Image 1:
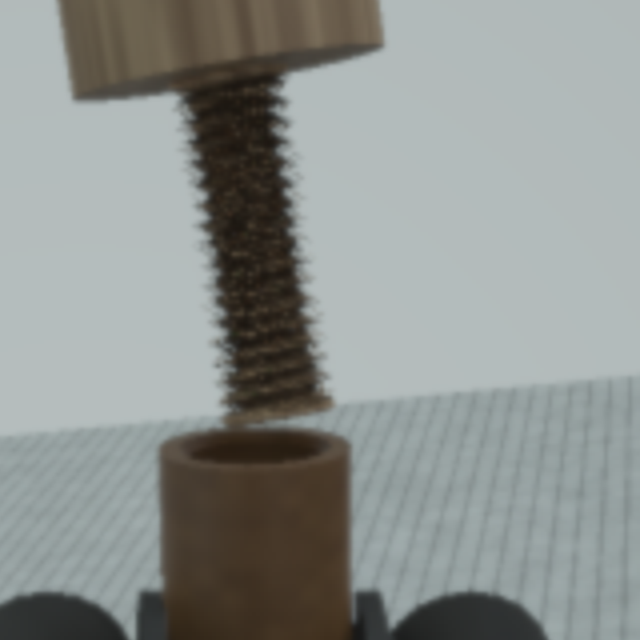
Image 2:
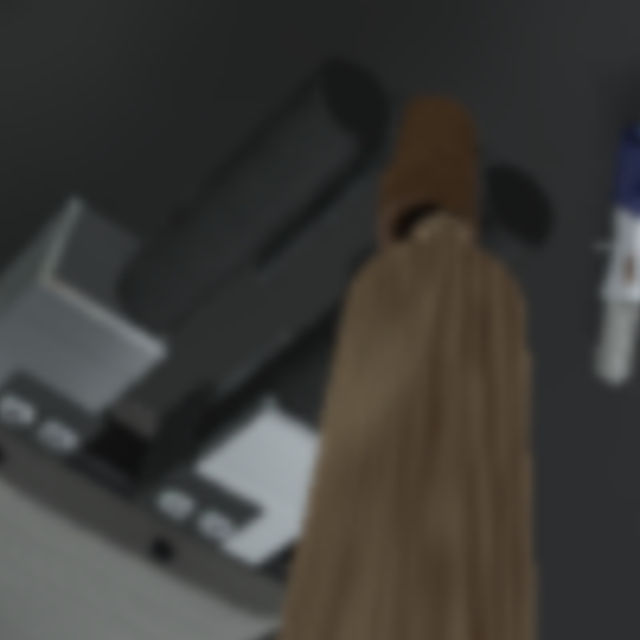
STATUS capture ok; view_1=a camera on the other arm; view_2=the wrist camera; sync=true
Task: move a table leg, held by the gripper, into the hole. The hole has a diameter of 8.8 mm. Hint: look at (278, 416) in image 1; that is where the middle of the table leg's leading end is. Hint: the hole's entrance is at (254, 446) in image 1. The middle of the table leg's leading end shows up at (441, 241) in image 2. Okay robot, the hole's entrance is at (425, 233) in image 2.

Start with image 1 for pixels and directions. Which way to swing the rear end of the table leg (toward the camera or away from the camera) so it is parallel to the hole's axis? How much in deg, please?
toward, 8°
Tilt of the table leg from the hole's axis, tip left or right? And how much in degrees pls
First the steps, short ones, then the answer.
Tip at (278, 416)
20 mm back along its center line: (233, 110)
If it were straight, that would be at (275, 107)
The difference has a component of 41.8 px left
At about 15.64 px/mm, that's 41.8 / 15.64 = 2.7 mm
Its rear end leans asin(2.7 / 20) = 8° that way, so its tip points right
Final answer: right, 8°
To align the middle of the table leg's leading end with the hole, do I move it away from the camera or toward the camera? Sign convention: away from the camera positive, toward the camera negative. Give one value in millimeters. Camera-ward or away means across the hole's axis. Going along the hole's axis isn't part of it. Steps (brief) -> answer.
Image 1: tip at (278, 416), hole at (254, 446)
Image 2: tip at (441, 241), hole at (425, 233)
Let g be the gap along the axis, d the offset away from image 1's camera, and s the offset to the right in image 1
s ≈ 1.6 mm
In image 1 it looks 2.0 mm out along the axis: 0.97 g + 0.23 d = 2.0
In image 2 it looks 0.9 mm out along the axis: 0.56 g - 0.65 d + 0.52 s = 0.9
Solving: g = 1.7 mm, d = 1.4 mm
Final answer: -1.4
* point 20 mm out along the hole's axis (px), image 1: (249, 137)
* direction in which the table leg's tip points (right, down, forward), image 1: [0.16, 0.97, 0.16]
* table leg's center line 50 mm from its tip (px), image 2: (425, 436)
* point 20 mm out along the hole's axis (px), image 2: (419, 327)
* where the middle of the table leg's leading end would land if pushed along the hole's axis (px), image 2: (442, 234)
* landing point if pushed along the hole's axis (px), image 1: (278, 441)
